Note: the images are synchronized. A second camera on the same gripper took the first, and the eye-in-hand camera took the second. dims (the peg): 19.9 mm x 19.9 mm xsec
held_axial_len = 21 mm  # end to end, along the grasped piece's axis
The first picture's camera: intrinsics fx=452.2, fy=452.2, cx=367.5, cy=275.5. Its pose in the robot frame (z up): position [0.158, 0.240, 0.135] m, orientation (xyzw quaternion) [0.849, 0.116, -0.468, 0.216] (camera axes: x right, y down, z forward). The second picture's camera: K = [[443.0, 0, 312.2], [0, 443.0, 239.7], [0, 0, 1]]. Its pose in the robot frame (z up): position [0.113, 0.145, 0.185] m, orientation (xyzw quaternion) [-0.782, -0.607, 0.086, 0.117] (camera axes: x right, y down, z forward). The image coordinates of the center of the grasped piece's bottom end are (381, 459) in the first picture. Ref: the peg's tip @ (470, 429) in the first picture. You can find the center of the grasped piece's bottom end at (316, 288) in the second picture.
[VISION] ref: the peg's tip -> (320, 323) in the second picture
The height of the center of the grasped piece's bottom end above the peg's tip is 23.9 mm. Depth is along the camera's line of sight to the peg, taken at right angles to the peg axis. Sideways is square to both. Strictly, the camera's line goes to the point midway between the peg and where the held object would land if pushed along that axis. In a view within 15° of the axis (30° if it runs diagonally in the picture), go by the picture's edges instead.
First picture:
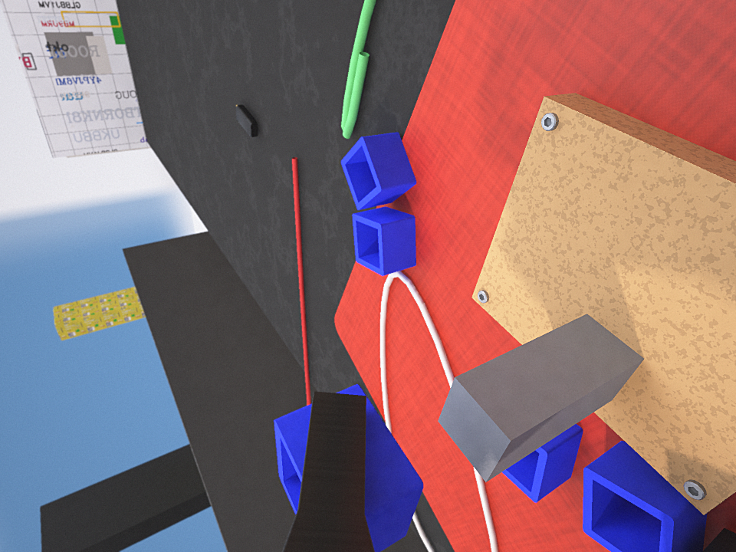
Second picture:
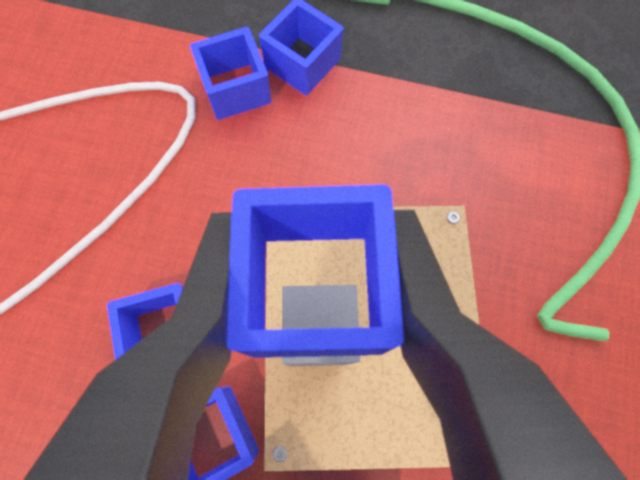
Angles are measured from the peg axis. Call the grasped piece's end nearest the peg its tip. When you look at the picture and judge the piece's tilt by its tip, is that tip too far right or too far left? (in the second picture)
The tip is too far right.
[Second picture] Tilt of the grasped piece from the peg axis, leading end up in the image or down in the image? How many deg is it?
Down, 1.2°
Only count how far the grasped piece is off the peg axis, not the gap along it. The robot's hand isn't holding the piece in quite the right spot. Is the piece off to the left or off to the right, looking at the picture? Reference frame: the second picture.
It's off to the left.
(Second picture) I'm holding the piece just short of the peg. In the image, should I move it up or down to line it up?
down
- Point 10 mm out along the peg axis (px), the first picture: (440, 447)
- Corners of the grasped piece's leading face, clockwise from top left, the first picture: (357, 381), (425, 484), (406, 537), (350, 441)
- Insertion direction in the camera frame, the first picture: [0.85, -0.26, 0.47]
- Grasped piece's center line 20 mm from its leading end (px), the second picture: (313, 264)
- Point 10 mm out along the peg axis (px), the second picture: (321, 318)
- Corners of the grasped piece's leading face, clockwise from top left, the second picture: (252, 228), (378, 225), (386, 355), (248, 358)
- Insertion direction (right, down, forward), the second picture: [-0.01, 0.29, 0.96]
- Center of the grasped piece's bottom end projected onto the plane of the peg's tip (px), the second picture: (314, 305)
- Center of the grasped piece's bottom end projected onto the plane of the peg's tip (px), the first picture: (457, 418)
